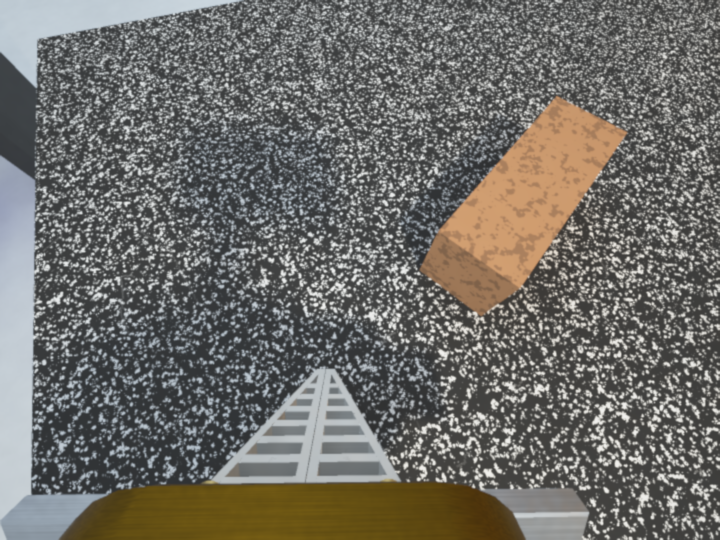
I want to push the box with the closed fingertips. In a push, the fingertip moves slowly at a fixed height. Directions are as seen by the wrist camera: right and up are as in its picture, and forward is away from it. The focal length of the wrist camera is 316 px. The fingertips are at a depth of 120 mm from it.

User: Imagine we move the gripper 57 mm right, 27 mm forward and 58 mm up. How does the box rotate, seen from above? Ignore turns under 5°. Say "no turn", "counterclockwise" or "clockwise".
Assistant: clockwise

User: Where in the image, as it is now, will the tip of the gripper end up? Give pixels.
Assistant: (455, 236)
